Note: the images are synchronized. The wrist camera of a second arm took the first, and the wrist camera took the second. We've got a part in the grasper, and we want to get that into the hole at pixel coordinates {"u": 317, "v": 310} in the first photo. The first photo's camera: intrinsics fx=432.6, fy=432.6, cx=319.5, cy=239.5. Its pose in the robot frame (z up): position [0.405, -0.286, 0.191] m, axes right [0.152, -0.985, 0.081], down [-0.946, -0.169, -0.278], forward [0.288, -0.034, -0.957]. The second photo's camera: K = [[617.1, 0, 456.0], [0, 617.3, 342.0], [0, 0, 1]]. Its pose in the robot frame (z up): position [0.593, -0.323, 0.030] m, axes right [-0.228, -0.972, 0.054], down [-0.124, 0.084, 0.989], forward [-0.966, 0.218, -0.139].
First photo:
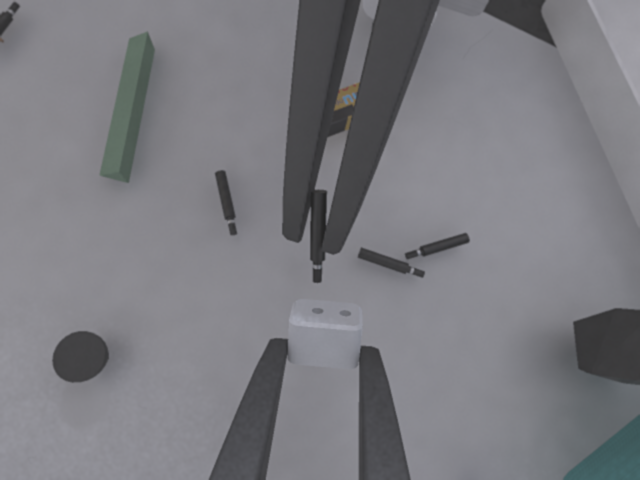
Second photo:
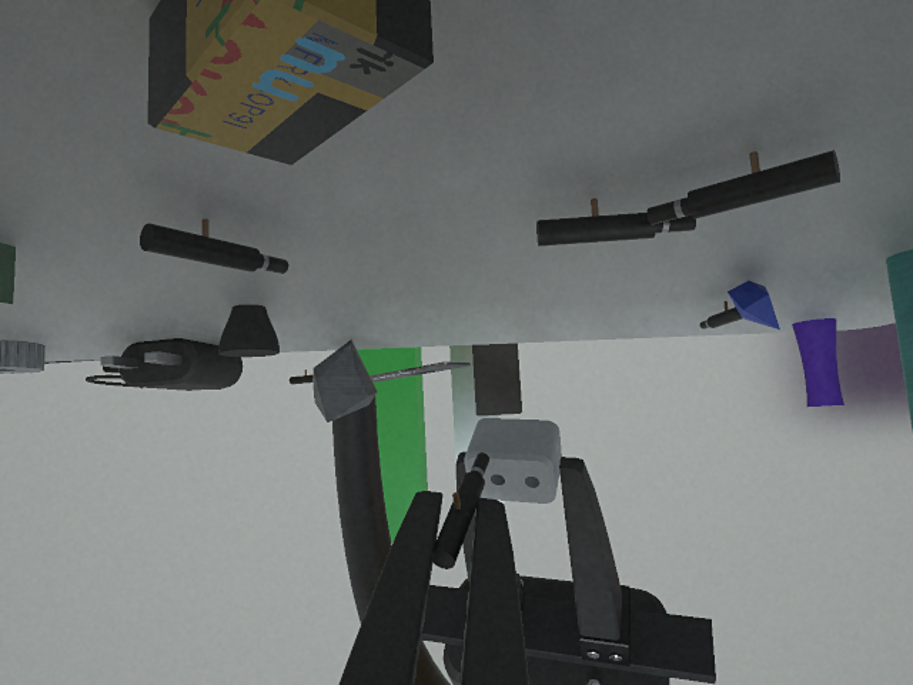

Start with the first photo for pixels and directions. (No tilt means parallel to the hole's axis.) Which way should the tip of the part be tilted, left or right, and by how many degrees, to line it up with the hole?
Left, 2 degrees
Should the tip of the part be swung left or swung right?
It should be swung left.
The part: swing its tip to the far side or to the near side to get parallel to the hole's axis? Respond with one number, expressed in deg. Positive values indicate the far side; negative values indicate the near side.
1
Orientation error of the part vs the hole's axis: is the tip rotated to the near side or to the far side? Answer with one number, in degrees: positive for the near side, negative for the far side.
1
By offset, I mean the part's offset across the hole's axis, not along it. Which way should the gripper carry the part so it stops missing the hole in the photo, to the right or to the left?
It should carry it to the right.
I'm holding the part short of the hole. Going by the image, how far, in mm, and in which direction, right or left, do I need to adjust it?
0.9 mm, right
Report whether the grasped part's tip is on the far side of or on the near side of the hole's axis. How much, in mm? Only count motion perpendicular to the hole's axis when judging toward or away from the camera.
Far side, 12.1 mm
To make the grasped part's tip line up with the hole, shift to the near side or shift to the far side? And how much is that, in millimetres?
Near side, 12.1 mm
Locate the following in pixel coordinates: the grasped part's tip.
x=317, y=281
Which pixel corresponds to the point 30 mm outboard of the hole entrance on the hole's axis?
x=323, y=227
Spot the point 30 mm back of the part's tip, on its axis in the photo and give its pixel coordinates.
x=318, y=200
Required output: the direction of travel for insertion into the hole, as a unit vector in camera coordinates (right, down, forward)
[-0.06, 0.93, 0.35]
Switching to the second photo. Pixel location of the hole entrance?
x=497, y=479
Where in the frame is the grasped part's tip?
x=483, y=457
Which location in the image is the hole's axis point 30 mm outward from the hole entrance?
x=472, y=569
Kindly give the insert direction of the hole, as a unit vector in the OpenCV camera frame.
[0.25, -0.51, 0.82]
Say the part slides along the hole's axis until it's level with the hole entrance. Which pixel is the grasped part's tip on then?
x=487, y=444
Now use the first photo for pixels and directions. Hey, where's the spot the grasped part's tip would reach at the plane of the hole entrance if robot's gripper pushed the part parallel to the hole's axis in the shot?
x=316, y=293
